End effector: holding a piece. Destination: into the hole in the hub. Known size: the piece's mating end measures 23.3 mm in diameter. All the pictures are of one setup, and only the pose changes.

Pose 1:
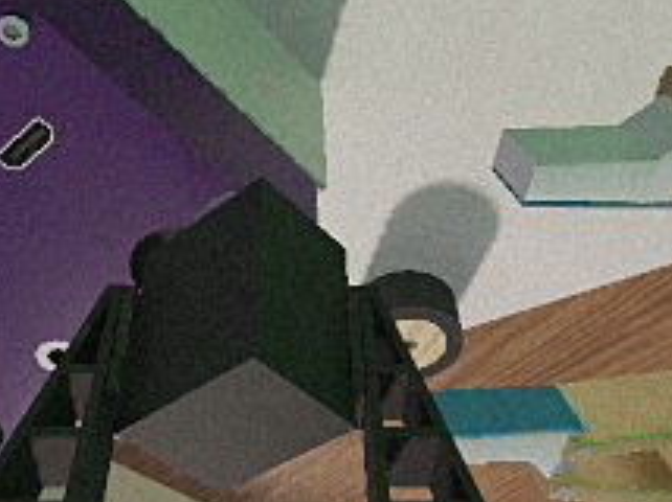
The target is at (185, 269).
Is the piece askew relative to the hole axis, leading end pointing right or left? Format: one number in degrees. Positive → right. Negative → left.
-0.5

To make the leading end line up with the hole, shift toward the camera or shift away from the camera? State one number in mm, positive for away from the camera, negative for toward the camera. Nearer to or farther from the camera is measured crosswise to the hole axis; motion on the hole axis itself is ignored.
23.9

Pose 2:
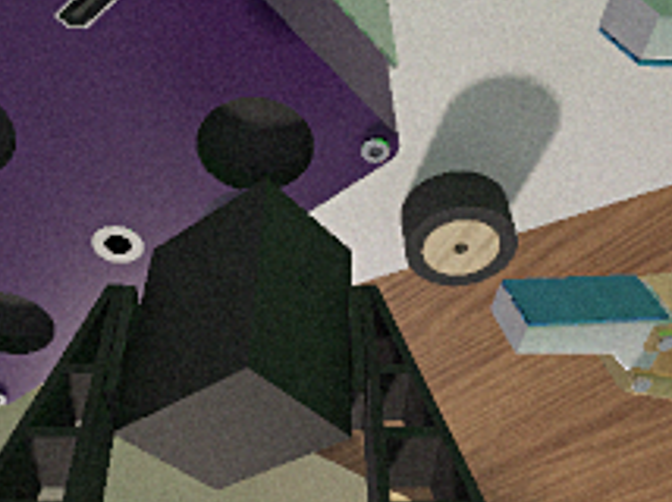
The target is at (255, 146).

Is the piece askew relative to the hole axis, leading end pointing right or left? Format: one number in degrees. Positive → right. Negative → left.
2.4

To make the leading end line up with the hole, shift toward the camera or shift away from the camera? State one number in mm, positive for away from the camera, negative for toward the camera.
-5.7

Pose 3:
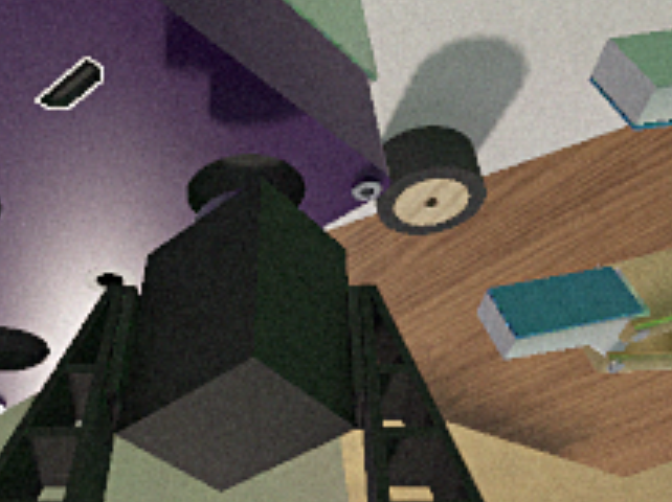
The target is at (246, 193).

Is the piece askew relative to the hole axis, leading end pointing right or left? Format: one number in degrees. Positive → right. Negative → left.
5.5

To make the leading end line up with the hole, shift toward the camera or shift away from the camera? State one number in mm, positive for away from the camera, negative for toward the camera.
2.2

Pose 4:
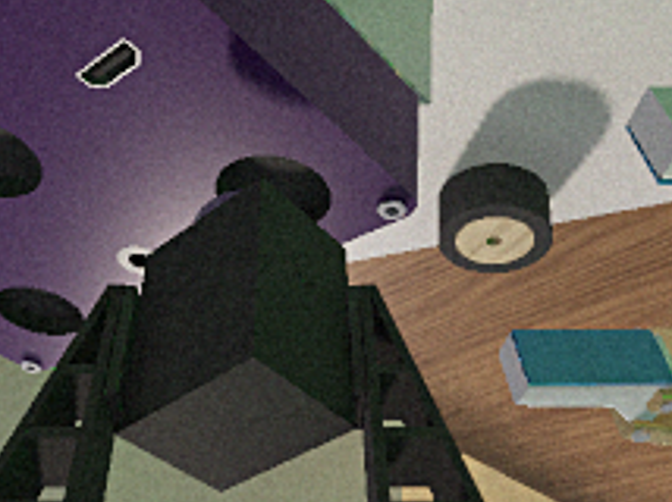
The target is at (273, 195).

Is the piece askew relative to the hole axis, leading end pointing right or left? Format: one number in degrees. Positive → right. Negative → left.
-4.8

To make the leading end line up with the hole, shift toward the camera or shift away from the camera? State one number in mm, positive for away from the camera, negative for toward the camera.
4.0

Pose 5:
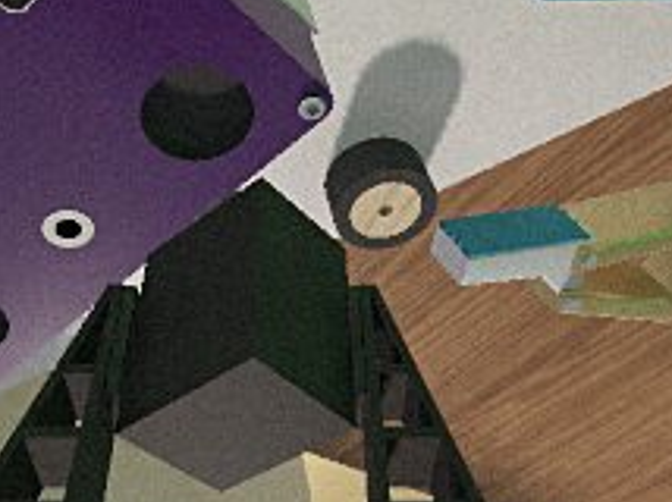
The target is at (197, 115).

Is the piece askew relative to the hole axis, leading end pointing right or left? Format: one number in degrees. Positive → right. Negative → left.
9.4

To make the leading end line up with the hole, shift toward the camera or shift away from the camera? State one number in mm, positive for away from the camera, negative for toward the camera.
-7.9

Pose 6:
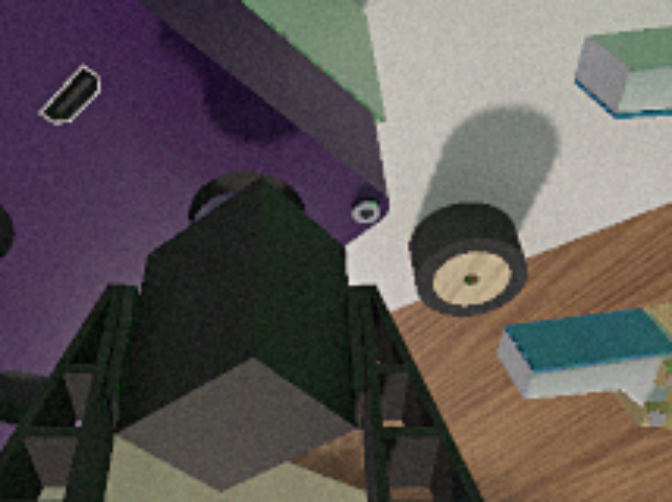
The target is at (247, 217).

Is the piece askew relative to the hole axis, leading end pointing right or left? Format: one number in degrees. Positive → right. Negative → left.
1.7

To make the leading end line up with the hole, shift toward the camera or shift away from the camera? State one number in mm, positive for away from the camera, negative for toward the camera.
6.4

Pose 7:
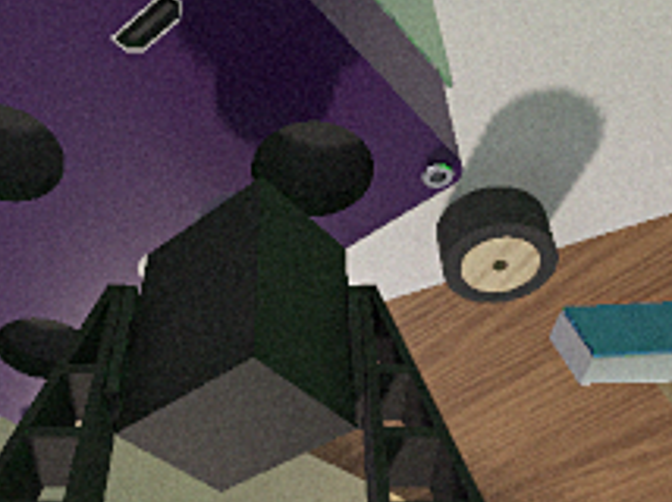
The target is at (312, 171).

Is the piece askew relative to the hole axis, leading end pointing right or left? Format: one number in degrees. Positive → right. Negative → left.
0.0

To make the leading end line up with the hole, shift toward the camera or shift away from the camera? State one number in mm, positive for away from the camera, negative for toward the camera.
-7.3

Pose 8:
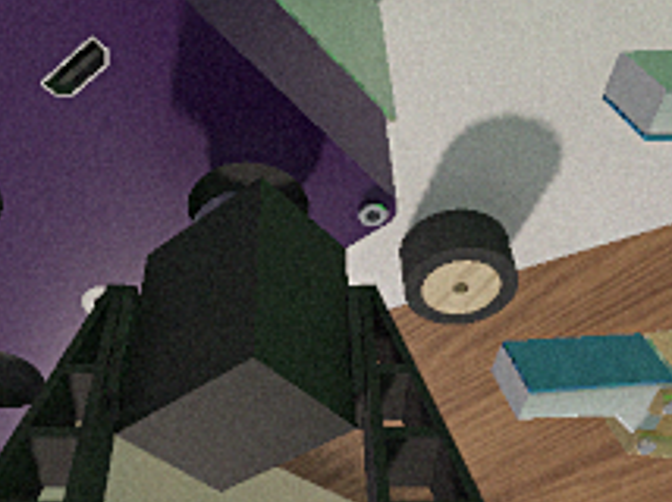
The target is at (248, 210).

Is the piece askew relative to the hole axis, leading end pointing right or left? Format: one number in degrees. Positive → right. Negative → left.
0.0

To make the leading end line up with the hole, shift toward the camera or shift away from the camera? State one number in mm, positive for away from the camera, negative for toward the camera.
0.0
